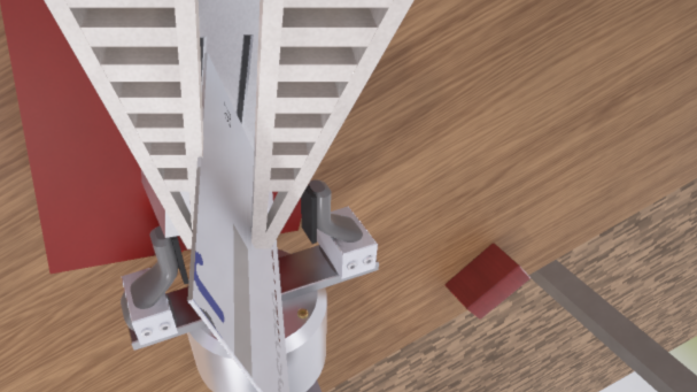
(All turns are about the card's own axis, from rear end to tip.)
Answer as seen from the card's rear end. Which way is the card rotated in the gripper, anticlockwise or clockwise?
anticlockwise
